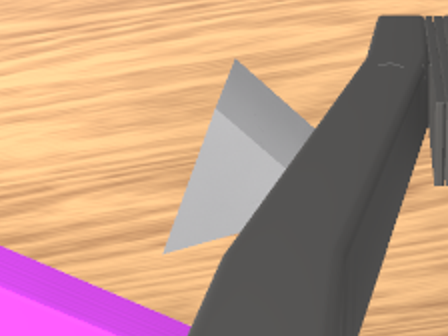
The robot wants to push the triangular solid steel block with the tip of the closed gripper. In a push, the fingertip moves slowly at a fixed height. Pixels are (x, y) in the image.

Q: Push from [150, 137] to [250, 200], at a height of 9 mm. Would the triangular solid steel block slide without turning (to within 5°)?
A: No
